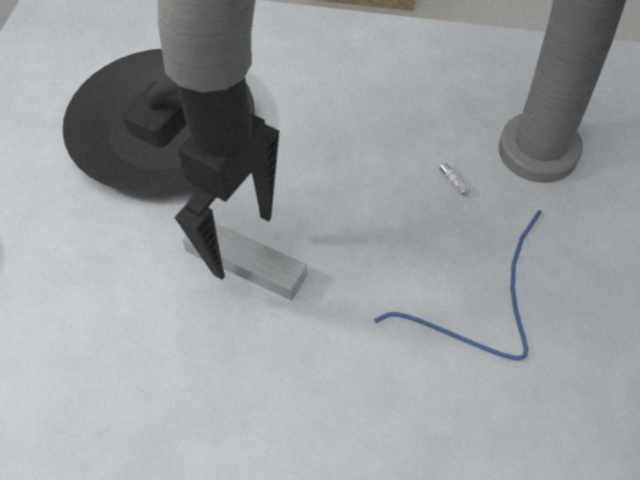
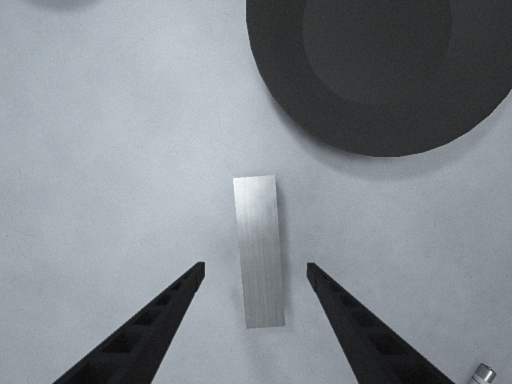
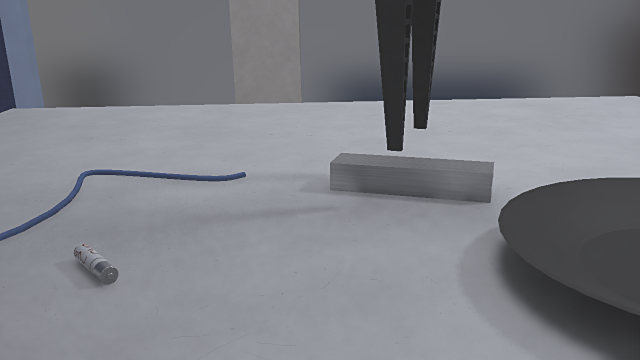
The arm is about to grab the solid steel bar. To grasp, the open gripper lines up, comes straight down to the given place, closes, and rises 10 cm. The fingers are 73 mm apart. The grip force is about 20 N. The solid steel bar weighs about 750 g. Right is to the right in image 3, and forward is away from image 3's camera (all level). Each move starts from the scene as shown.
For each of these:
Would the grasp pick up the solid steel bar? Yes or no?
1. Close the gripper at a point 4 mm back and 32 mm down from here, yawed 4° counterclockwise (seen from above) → Yes
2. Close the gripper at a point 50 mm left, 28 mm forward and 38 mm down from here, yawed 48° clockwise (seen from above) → No
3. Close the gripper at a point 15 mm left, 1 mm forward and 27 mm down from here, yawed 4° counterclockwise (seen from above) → Yes
